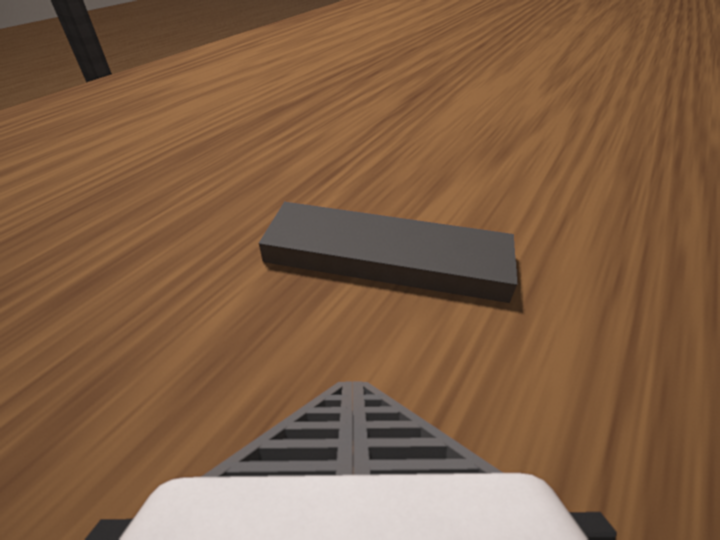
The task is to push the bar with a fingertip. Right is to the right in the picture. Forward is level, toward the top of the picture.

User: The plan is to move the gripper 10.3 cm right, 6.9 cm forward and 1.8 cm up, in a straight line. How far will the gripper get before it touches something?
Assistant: All the way

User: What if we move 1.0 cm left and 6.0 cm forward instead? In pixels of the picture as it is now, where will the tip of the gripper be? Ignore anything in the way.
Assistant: (333, 272)

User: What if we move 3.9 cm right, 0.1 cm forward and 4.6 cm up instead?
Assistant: (488, 302)

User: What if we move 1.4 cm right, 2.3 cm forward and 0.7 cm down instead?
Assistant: (386, 347)

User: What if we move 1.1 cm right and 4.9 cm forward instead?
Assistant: (379, 290)

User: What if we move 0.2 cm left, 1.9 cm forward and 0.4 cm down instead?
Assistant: (347, 351)
